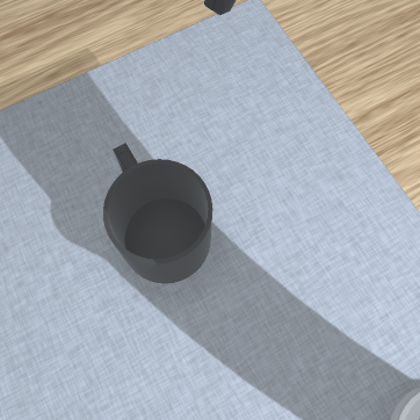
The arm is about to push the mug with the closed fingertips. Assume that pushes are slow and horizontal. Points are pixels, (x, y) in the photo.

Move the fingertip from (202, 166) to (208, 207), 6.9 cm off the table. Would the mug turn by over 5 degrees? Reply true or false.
true
